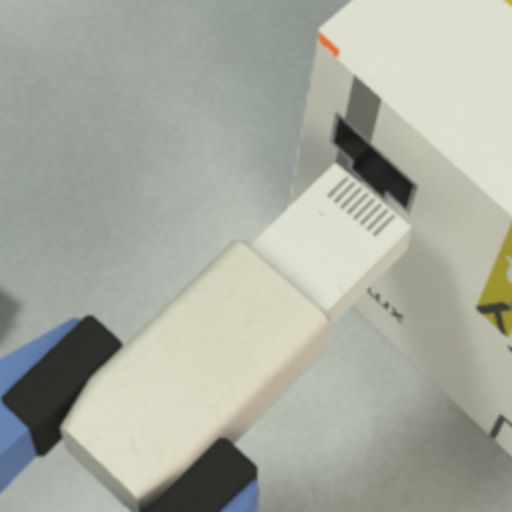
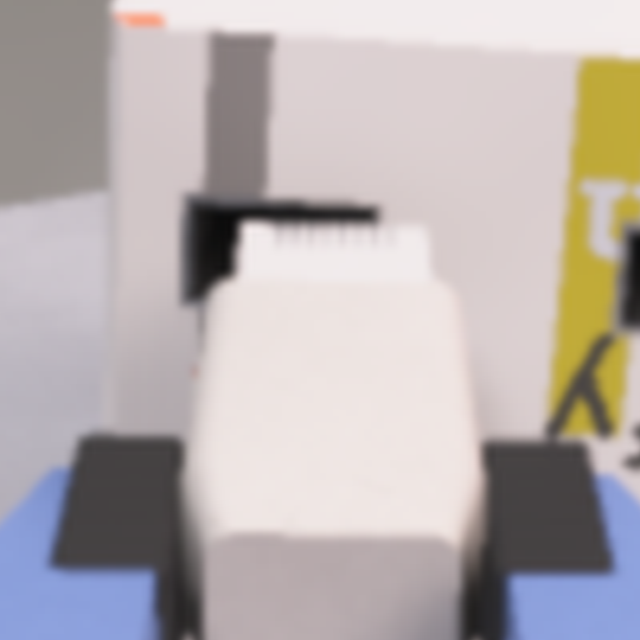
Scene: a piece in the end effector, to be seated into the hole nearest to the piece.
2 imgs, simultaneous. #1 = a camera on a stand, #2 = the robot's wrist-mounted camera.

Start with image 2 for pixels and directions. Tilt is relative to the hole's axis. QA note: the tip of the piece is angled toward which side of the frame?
Left
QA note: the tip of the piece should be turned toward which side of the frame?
Right
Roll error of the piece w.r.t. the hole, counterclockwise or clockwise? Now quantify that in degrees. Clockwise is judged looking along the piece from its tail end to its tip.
Counterclockwise, 2°
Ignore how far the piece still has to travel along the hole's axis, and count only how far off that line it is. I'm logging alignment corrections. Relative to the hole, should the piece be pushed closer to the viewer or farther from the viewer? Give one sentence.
It should be pushed farther from the viewer.
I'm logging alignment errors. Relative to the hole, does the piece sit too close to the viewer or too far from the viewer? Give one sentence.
It sits too close to the viewer.
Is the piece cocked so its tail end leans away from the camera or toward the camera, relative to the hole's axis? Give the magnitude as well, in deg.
Away, 1°
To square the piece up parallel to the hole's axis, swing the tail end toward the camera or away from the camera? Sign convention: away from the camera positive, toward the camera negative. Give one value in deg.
-1
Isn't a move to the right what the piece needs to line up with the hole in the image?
No
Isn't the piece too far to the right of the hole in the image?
Yes
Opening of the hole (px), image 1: [373, 163]
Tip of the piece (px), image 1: [372, 205]
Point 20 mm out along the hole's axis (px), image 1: [250, 271]
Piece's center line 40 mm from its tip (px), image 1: [128, 445]
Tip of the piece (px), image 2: [334, 272]
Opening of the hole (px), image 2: [278, 256]
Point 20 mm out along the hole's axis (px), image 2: [256, 369]
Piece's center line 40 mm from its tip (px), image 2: [332, 574]
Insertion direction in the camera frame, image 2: [0.02, -0.38, 0.92]
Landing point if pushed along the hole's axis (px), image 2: [337, 251]
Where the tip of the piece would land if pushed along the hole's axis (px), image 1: [397, 182]
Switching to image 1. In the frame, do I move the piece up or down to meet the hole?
up
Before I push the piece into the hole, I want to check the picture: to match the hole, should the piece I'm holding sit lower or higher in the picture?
higher
